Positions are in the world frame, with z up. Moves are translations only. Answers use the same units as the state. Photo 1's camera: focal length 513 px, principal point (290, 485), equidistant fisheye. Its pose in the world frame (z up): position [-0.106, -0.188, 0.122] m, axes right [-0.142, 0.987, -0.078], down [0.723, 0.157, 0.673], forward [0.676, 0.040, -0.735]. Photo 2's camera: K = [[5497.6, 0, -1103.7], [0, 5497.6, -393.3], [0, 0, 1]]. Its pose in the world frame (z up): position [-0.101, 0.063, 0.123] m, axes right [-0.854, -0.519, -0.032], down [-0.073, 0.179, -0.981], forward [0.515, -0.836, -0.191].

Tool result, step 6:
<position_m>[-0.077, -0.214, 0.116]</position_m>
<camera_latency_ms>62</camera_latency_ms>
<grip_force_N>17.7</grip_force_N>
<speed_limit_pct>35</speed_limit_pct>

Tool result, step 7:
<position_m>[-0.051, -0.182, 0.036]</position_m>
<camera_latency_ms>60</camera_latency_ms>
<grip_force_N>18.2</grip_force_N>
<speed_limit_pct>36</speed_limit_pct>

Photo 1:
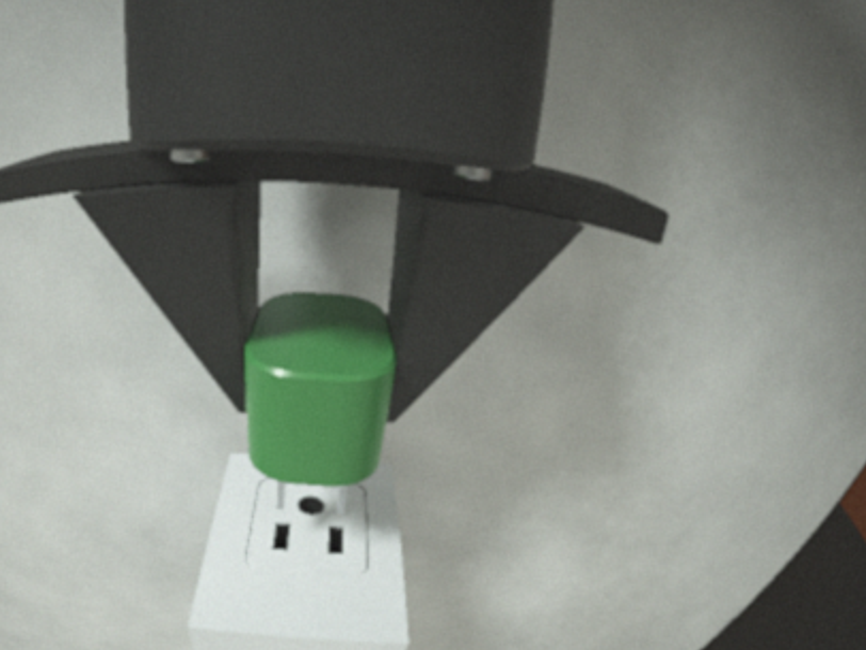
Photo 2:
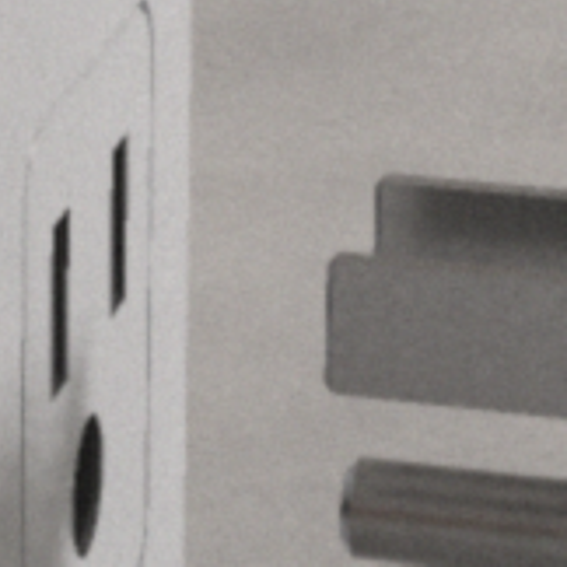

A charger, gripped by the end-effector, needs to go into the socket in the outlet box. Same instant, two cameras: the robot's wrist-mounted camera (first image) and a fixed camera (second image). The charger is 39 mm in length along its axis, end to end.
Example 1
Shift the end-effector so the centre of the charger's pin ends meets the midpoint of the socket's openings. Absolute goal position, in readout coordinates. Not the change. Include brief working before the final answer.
Now at [-0.051, -0.182, 0.036]
Move by [0.012, 0.002, 0.000]
x: -0.051 + 0.012 = -0.039
y: -0.182 + 0.002 = -0.180
z: 0.036 + 0.000 = 0.036
So: [-0.039, -0.180, 0.036]
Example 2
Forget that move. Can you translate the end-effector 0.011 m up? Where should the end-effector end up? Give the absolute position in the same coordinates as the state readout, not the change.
[-0.051, -0.182, 0.047]
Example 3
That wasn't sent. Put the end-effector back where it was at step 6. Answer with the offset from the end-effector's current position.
[-0.026, -0.032, 0.080]
